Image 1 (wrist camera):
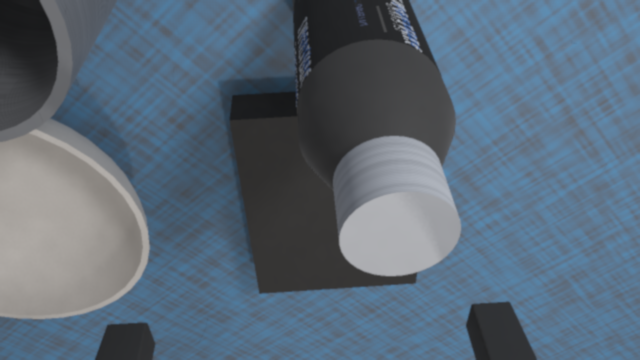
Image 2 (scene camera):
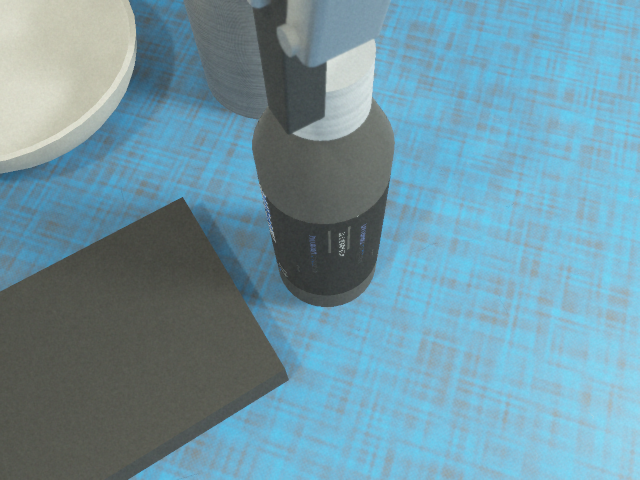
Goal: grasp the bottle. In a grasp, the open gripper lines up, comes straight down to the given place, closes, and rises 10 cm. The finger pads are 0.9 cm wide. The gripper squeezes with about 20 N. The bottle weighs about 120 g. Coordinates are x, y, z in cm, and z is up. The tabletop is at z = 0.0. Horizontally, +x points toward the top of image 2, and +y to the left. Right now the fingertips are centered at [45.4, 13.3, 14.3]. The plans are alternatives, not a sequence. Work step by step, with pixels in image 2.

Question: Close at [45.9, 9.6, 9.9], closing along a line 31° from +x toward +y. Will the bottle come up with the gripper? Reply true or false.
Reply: Open fingertips: [295, 17] and [423, 178]
Their height above the table: 9.9 cm
Way in: clear.
The fingers overlap it by 3.4 cm from their tips.
They only catch its edge, so the first finger pushes it aside.
Answer: false

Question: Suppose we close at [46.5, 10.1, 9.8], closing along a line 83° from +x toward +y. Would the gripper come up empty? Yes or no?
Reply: Open fingertips: [224, 70] and [457, 88]
Their height above the table: 9.8 cm
Way in: clear.
The fingers overlap it by 0.8 cm from their tips.
They meet a corner or a slope.
That's too steep for friction to hold.
Answer: Yes

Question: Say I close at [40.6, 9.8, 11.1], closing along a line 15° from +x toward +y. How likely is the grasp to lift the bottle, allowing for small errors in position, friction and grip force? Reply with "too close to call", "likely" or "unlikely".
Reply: Open fingertips: [317, 110] and [399, 362]
Their height above the table: 11.1 cm
Way in: a finger hits the bottle at [331, 52].
Answer: unlikely

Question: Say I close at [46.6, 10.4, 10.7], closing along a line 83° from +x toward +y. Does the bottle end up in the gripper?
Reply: Open fingertips: [211, 48] and [452, 66]
Their height above the table: 10.7 cm
Way in: clear.
Between the pads: nothing. They close 0.2 cm to the side of it.
Answer: No.
